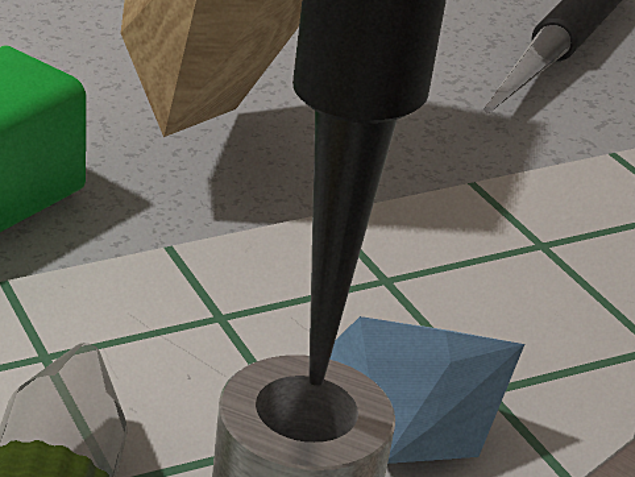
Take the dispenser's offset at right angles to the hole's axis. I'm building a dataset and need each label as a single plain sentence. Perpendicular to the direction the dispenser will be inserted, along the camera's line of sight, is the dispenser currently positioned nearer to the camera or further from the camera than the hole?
It is positioned further from the camera.
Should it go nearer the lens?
Yes
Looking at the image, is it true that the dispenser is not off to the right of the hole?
No
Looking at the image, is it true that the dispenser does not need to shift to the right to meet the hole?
Yes
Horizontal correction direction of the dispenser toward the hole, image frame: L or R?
L
